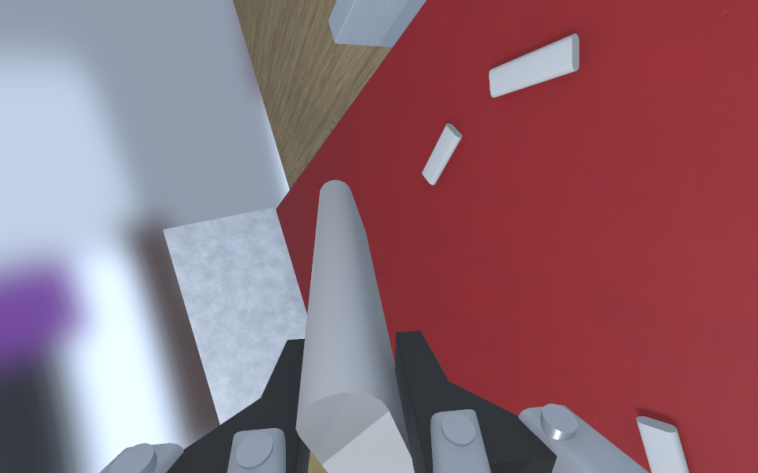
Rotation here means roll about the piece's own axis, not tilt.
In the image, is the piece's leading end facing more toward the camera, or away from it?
away
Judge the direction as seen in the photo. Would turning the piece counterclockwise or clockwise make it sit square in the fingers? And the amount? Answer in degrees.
17 degrees clockwise
